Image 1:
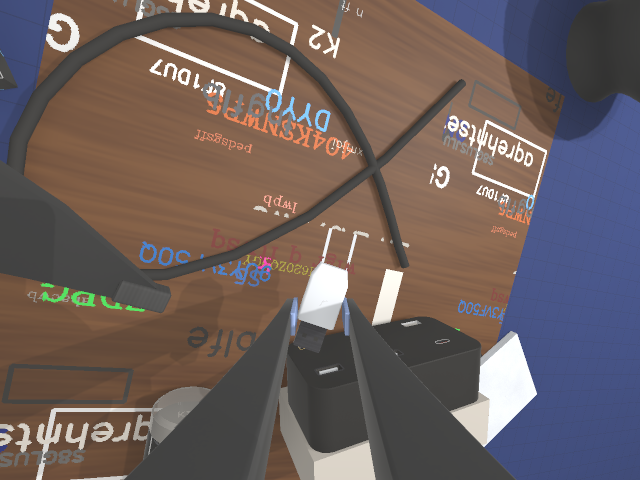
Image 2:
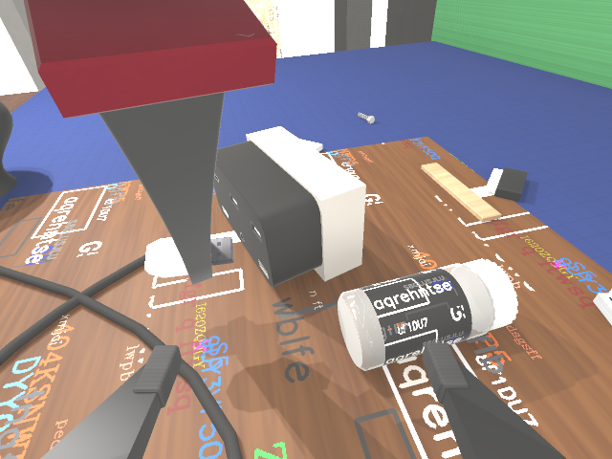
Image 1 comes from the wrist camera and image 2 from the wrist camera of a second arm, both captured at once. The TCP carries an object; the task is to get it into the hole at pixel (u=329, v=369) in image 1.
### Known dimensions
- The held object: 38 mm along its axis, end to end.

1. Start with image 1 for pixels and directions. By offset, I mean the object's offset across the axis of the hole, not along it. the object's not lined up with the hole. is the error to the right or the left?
to the left
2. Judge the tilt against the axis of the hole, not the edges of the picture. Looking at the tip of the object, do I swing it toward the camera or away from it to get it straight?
Away
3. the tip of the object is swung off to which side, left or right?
left
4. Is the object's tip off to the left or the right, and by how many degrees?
The left, 20°
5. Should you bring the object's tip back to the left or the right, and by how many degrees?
The right, 20°
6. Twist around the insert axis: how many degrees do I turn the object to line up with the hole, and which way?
22°, counterclockwise
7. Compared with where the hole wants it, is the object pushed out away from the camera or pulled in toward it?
Pulled in
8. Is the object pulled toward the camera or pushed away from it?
pulled
